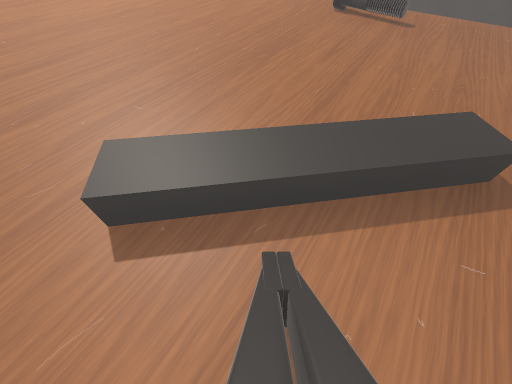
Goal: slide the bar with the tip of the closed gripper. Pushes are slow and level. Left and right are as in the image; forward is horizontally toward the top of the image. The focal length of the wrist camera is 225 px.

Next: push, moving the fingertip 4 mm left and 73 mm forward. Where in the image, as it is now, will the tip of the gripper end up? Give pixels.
(262, 148)

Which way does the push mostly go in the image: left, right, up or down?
up

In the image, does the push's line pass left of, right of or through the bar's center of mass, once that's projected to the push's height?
Left of it

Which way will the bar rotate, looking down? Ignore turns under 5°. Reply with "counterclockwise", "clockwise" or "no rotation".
clockwise

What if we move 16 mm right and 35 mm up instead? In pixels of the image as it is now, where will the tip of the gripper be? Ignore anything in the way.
(341, 223)

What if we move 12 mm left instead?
(245, 267)
